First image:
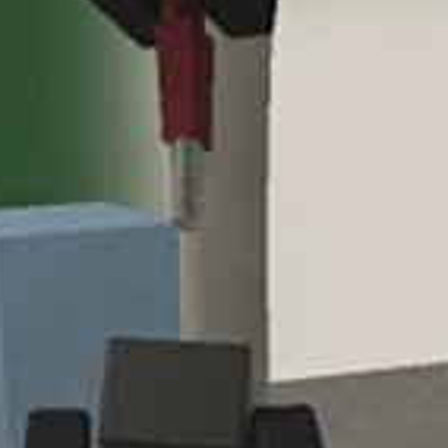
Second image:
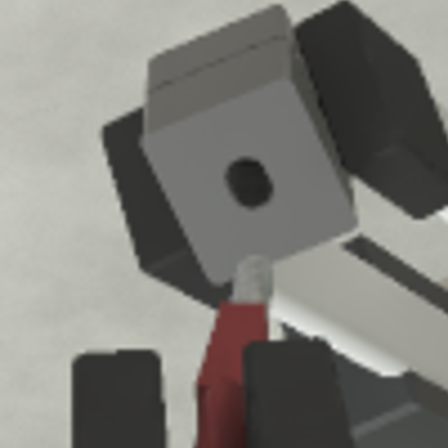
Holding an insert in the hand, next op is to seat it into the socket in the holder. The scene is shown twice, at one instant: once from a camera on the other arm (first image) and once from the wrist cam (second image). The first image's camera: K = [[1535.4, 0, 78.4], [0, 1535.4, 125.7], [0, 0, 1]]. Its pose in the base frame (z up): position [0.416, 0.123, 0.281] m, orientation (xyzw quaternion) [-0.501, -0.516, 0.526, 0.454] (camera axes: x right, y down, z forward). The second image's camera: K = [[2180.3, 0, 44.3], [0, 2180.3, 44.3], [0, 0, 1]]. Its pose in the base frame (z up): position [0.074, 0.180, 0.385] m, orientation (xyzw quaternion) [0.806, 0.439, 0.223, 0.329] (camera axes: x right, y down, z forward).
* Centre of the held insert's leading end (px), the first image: (188, 225)
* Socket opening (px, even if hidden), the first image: (186, 363)
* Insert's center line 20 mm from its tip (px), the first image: (185, 81)
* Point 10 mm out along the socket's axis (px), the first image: (192, 283)
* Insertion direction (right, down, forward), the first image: [-0.11, 0.91, -0.41]
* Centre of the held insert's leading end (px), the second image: (255, 277)
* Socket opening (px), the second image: (250, 183)
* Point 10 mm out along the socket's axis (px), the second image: (251, 224)
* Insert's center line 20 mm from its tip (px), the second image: (235, 381)
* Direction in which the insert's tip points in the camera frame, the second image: [0.17, -0.35, 0.92]
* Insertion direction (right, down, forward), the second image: [0.07, -0.34, 0.94]
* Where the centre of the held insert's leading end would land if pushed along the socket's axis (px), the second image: (252, 205)
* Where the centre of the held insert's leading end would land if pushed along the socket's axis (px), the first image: (177, 357)
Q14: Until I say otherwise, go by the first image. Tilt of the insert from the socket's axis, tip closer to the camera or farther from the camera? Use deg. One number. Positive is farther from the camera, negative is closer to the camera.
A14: -3
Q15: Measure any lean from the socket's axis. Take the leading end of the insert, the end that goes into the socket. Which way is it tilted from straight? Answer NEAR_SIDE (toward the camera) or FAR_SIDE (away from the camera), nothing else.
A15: NEAR_SIDE
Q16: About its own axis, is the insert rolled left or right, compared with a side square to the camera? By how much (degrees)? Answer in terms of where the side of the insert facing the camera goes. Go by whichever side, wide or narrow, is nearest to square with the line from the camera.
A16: Unclear from this view: probably between 46° left and 9° left. A closer look or another angle would help.
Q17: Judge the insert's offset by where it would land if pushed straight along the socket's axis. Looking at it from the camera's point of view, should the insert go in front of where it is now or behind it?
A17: behind
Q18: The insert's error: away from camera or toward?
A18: Toward the camera.
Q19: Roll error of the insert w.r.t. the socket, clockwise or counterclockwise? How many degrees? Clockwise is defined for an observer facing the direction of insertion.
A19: 21° clockwise
